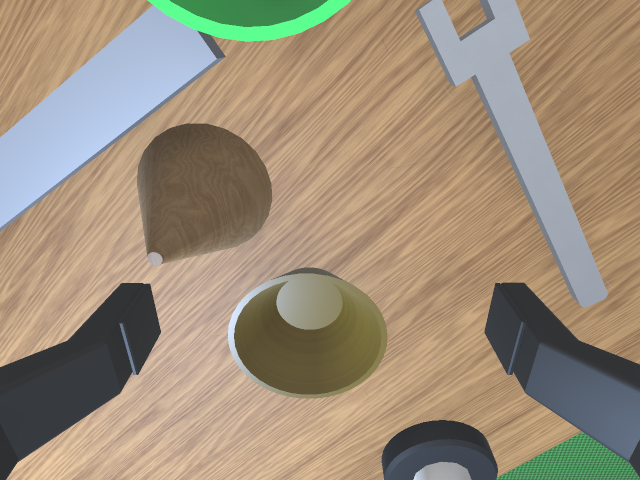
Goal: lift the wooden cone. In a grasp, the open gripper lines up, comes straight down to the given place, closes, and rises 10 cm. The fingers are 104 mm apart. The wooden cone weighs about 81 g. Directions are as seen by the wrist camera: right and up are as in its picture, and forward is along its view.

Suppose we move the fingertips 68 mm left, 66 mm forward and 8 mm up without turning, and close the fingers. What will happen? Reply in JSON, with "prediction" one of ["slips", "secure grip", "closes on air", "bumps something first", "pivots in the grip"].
{"prediction": "slips"}

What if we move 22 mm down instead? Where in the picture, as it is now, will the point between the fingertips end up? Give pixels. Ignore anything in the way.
[322, 380]

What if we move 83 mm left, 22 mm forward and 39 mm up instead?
[95, 192]

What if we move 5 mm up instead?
[322, 291]

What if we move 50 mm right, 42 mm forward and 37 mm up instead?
[441, 201]

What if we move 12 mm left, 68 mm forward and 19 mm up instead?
[296, 243]

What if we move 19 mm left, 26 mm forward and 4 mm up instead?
[270, 285]

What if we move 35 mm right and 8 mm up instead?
[433, 283]

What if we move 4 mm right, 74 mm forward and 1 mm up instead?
[329, 280]
